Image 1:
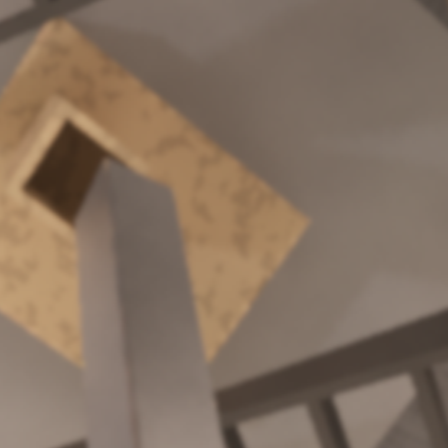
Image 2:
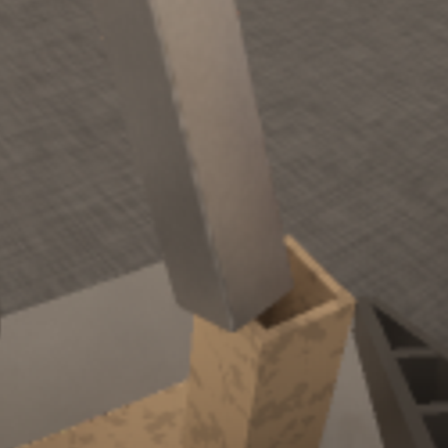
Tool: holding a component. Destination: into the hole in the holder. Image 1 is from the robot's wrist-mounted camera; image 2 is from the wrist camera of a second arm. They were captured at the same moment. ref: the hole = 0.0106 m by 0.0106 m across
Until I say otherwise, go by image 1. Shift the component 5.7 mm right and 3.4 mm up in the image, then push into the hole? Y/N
No. That move goes the wrong way. Tilt the component's tail end 18° up in the image, pivoting on its tip. Twist it 11° clockwise, as seen from its tail end. Shift the component 5.7 mm left and 3.4 mm up in the image. Then push it straight in.
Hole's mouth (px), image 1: [77, 179]
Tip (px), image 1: [124, 208]
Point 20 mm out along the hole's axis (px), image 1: [86, 192]
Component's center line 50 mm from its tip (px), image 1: [149, 413]
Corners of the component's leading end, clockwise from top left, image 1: [105, 156], [176, 190], [142, 258], [72, 227]
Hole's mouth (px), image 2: [276, 285]
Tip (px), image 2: [234, 294]
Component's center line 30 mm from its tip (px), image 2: [175, 48]
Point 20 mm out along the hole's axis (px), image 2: [297, 146]
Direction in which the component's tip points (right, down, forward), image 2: [0.22, 0.90, 0.37]
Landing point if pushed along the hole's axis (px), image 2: [233, 308]
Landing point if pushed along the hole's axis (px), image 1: [122, 207]
